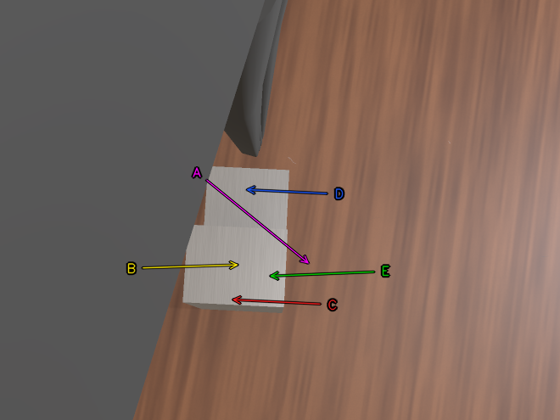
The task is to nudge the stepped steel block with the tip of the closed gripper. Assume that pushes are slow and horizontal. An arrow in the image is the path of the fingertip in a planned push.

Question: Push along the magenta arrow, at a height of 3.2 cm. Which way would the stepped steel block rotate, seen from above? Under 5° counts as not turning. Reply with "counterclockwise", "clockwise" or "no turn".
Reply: clockwise

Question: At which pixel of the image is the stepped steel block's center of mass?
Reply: (241, 259)

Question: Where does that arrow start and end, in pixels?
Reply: From (206, 180) to (307, 262)
